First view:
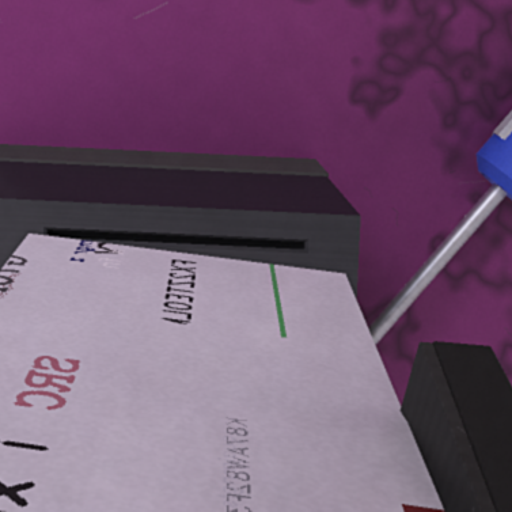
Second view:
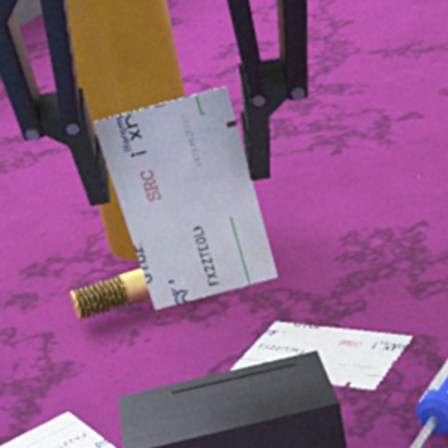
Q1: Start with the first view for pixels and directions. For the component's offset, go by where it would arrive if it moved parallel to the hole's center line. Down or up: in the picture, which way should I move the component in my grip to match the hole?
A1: down

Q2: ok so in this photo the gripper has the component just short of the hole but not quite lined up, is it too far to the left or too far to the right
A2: too far to the right

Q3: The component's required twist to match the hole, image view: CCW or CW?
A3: CCW

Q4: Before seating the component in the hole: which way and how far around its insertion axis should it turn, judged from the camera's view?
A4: counterclockwise 3°

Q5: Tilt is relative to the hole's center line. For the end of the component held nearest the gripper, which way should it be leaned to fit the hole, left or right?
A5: right
